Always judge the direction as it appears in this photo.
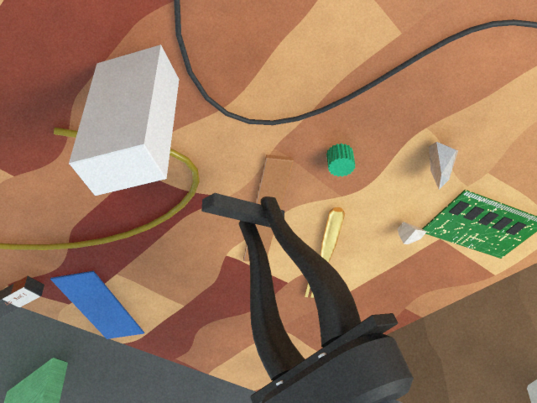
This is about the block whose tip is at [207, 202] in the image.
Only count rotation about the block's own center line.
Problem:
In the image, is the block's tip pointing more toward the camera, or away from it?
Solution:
Toward
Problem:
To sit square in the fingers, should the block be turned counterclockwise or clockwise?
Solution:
Counterclockwise
